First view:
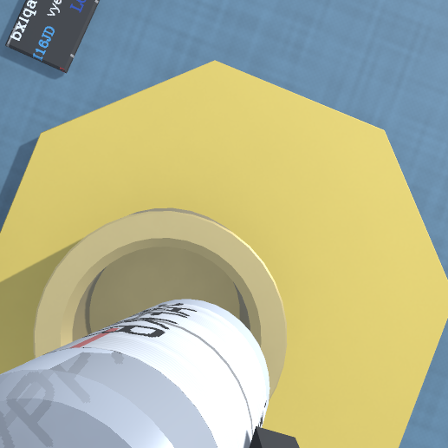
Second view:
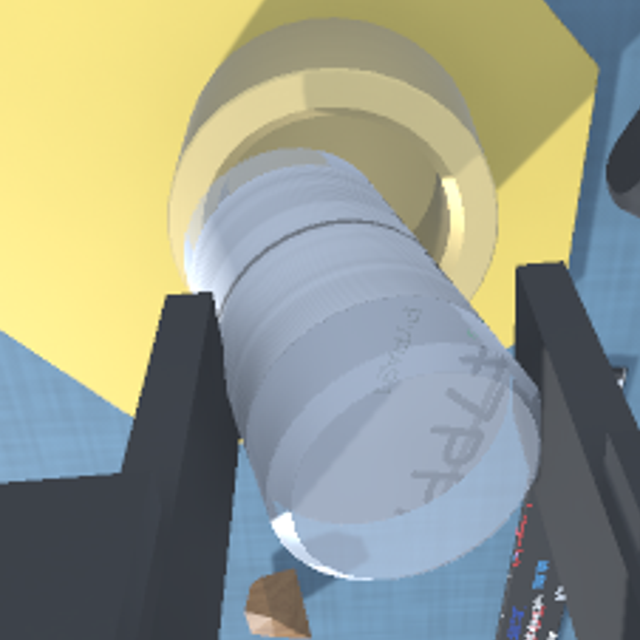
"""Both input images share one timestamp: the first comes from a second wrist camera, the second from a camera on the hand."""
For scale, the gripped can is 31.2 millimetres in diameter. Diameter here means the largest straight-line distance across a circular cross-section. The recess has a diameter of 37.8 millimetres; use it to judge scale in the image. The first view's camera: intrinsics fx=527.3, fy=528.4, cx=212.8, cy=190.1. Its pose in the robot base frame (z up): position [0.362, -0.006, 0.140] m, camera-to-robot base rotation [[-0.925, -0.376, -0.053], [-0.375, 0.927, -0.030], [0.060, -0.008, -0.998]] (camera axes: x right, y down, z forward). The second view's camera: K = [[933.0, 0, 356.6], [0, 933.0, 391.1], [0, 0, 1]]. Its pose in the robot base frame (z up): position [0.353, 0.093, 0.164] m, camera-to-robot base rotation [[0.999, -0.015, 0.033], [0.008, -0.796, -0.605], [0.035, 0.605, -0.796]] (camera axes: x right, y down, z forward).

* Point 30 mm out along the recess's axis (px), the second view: [337, 339]
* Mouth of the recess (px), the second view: [334, 234]

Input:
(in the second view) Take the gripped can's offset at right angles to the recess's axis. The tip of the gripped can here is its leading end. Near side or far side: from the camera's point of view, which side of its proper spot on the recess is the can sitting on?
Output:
Near side

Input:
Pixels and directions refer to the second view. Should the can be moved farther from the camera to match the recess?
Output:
Yes
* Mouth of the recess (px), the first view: [161, 338]

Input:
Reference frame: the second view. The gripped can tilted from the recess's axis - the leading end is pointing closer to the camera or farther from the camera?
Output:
Farther

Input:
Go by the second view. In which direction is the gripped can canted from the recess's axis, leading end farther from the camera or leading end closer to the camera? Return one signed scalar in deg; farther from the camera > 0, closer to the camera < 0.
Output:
+2.4
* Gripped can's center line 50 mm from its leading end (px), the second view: [395, 441]
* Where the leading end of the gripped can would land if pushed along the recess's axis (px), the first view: [189, 365]

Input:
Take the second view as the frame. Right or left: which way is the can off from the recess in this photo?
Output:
It's off to the left.

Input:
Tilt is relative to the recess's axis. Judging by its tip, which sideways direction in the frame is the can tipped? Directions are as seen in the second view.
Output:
Left

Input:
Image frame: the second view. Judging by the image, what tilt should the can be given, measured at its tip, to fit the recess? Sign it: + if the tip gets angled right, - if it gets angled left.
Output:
15.3°
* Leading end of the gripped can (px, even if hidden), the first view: [189, 379]
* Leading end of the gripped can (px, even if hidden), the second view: [285, 243]
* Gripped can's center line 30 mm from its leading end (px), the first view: [137, 439]
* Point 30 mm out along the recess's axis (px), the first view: [154, 391]
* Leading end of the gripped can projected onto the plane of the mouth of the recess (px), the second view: [286, 217]
